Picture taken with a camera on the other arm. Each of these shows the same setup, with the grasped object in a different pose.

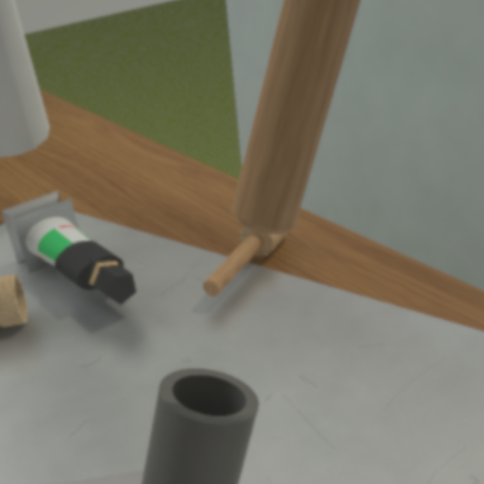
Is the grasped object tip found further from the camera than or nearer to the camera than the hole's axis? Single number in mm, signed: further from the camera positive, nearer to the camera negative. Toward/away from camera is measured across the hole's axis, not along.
-0.1
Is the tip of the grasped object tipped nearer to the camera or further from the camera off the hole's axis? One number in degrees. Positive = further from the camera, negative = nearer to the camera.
0

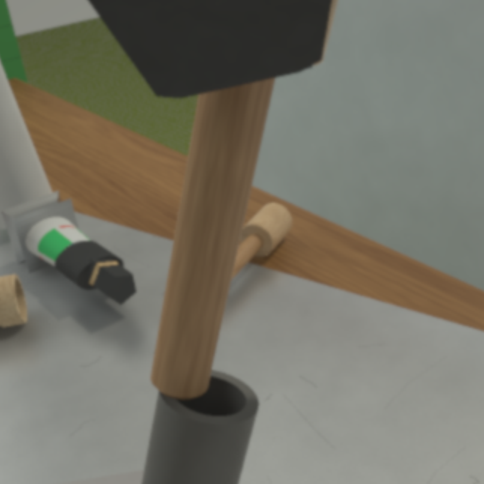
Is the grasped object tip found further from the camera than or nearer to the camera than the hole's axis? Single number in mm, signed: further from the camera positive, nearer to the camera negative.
0.1
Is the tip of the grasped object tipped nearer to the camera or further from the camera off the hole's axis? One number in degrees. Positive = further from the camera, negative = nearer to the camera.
2
